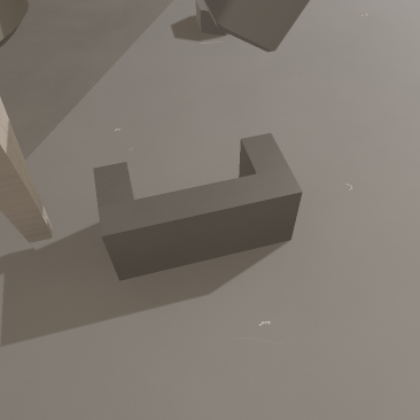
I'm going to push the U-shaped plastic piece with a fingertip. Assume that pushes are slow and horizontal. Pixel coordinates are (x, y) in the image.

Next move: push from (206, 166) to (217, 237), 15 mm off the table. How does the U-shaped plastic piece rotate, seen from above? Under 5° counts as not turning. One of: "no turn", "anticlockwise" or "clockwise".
clockwise
